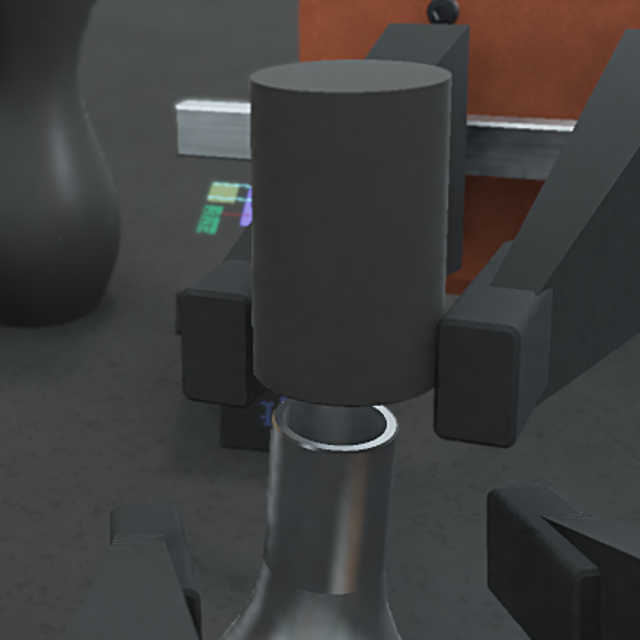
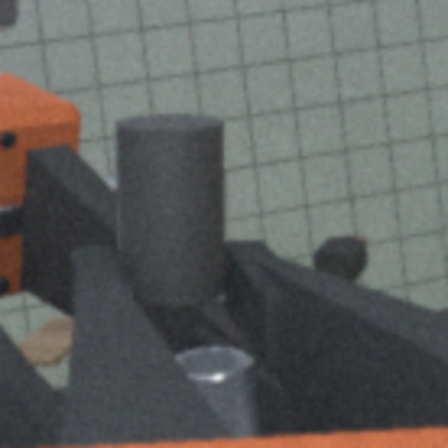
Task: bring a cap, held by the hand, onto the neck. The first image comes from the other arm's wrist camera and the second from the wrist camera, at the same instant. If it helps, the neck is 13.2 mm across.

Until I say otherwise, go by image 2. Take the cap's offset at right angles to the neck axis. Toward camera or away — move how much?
7.7 mm toward the camera.

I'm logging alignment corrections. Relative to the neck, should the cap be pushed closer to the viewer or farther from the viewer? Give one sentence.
It should be pushed closer to the viewer.

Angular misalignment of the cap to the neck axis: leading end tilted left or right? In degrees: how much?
6° left

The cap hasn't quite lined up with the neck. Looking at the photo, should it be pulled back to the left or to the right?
It should be pulled back to the right.

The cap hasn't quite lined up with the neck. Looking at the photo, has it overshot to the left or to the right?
It has overshot to the left.

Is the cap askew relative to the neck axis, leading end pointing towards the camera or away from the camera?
away

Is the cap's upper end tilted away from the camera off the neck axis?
no

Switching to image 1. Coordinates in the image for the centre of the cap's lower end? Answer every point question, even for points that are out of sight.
(347, 371)

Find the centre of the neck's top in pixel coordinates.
(335, 419)

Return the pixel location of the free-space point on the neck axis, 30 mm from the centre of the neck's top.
(357, 146)

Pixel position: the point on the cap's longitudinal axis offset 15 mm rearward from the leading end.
(348, 220)

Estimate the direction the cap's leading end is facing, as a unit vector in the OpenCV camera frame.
[0.03, 0.96, 0.29]

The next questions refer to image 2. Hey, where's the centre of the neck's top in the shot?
(209, 361)

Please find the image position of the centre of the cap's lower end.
(171, 289)

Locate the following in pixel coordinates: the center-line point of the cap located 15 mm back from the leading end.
(170, 202)

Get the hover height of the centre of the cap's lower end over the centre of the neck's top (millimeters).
10.2

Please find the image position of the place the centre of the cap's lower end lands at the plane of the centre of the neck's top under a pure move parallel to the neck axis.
(179, 348)

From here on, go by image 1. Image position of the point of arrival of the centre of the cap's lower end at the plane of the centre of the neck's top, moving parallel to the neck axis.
(339, 463)
